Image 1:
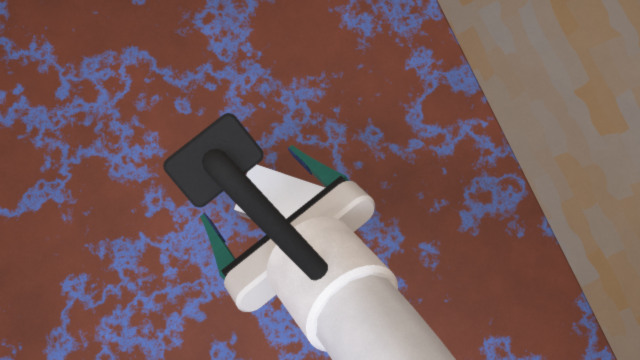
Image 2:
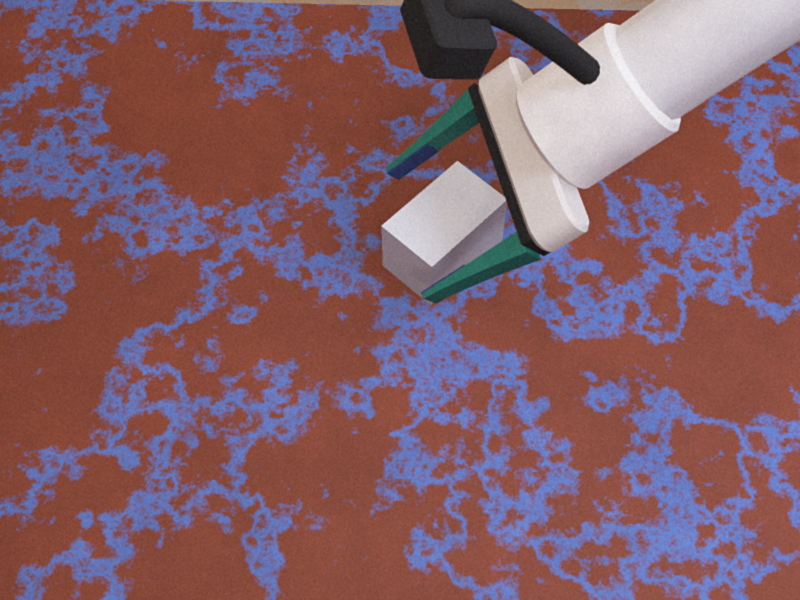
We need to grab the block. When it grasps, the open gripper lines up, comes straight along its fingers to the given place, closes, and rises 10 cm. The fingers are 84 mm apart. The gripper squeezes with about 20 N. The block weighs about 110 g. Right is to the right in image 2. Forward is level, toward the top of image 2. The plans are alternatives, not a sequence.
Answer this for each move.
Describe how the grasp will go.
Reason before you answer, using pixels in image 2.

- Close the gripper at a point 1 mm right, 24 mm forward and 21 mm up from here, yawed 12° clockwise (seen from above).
Open fingertips: (407, 122) and (412, 240)
Their height above the table: 69 mm
Way in: clear.
Between the pads: nothing. They close 26 mm to the side of it.
Answer: The fingers miss it, and close on air.

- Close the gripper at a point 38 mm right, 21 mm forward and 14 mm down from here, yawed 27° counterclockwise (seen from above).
Open fingertips: (425, 175) and (520, 262)
Their height above the table: 35 mm
Way in: clear.
The fingers overlap it by 22 mm from their tips.
Width at the pads: 41 mm
Once gripped, the pads press on it head-on.
Weight: about 110 g
Center of mass: (443, 233)
The pads can hold that.
Answer: It's held firmly, and lifts cleanly.

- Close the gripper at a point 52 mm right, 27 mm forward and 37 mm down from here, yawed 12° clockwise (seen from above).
Open fingertips: (488, 175) and (496, 288)
Their height above the table: 12 mm
Way in: clear.
The fingers overlap it by 14 mm from their tips.
They meet a corner or a slope.
That's too steep for friction to hold.
Answer: It slips out as the fingers close.

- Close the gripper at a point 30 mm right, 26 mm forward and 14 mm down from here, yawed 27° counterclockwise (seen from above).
Open fingertips: (412, 168) and (505, 255)
Their height above the table: 34 mm
Way in: clear.
The fingers overlap it by 23 mm from their tips.
Width at the pads: 42 mm
Once gripped, the pads press on it head-on.
Weight: about 110 g
Center of mass: (443, 233)
The pads can hold that.
Answer: It's held firmly, and lifts cleanly.

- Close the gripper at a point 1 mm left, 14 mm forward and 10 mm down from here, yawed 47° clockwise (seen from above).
Open fingertips: (367, 274) and (445, 176)
Their height above the table: 39 mm
Way in: a finger hits the block at (466, 181).
Answer: A finger hits the block on the way in.

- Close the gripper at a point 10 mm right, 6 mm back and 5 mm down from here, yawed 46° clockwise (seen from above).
Open fingertips: (386, 300) and (463, 197)
Their height above the table: 43 mm
Way in: a finger hits the block at (476, 203).
Answer: A finger hits the block on the way in.
